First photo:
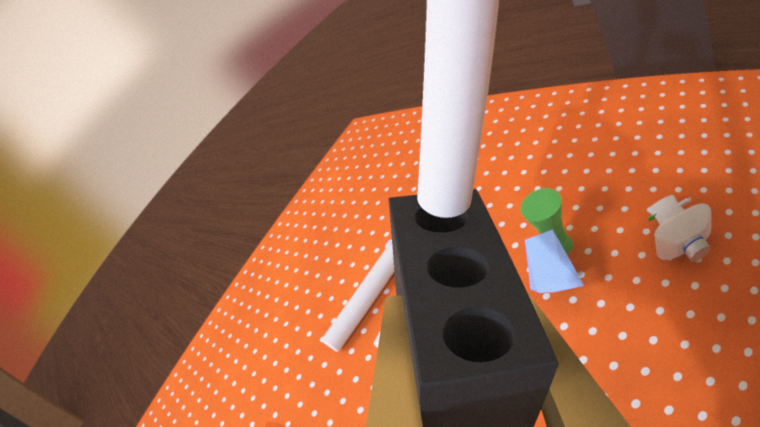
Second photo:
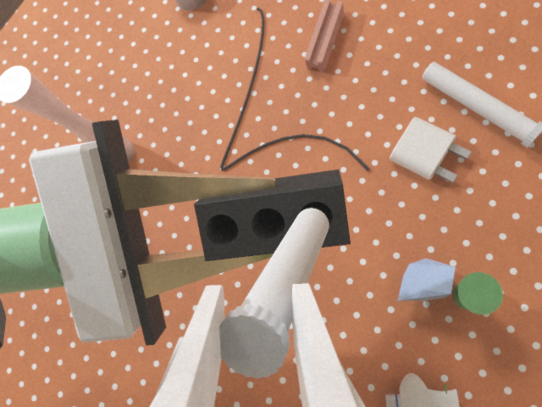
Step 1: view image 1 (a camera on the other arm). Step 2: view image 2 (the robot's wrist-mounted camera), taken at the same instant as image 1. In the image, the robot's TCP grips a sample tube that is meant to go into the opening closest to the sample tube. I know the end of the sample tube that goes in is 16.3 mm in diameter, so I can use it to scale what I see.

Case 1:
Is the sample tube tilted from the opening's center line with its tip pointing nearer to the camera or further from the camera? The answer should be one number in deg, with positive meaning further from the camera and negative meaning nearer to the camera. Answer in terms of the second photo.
-5
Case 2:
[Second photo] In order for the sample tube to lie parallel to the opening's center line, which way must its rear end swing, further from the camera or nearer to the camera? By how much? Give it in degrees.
nearer, 5°
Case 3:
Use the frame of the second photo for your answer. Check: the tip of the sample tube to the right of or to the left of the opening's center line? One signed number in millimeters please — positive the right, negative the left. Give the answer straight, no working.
-1
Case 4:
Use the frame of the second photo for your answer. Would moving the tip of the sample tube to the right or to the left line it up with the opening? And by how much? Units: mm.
right, 1 mm
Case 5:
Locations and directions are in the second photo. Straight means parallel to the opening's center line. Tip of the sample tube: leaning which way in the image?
Right
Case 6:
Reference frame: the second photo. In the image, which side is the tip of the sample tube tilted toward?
Right
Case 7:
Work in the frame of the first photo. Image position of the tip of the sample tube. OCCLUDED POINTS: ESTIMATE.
[444, 200]
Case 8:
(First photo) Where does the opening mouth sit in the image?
[441, 216]
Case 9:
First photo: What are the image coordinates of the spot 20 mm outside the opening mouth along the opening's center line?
[440, 160]
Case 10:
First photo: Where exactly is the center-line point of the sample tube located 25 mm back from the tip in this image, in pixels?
[451, 131]
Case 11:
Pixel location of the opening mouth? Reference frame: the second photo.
[315, 218]
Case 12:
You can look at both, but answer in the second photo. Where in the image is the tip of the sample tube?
[312, 223]
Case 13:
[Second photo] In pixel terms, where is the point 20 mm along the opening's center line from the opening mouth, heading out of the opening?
[315, 229]
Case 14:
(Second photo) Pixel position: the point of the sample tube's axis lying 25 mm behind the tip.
[302, 243]
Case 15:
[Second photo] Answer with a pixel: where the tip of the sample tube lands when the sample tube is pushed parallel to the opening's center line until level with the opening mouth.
[312, 219]
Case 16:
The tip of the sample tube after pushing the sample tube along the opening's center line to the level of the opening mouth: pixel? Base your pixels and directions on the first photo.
[444, 219]
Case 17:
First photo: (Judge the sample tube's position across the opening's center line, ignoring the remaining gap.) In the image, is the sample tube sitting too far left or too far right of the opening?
Right
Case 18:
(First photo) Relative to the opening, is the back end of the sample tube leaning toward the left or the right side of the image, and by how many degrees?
Toward the right side, 5 degrees
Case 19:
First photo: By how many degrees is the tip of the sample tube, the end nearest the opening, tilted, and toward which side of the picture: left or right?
5° to the left
